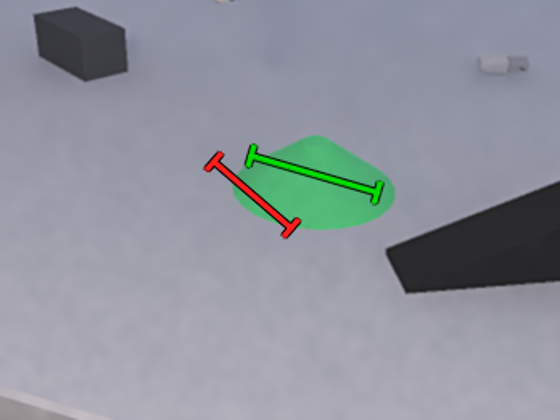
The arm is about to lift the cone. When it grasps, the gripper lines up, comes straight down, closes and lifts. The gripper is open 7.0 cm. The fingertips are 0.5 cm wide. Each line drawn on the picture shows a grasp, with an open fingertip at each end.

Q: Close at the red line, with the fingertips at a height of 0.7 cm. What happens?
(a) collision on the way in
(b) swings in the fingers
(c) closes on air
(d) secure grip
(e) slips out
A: c
